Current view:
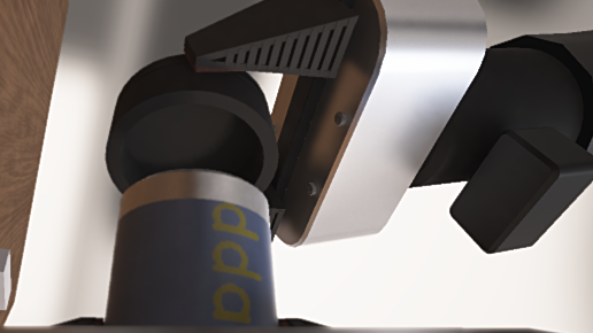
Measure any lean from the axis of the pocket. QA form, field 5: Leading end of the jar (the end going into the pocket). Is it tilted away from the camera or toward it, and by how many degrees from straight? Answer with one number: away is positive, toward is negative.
-16°
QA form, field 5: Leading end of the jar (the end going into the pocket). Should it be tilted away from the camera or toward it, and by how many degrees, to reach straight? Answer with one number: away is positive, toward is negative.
16°
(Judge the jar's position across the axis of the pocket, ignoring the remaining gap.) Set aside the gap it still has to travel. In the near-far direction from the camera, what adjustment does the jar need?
Move it farther from the camera.
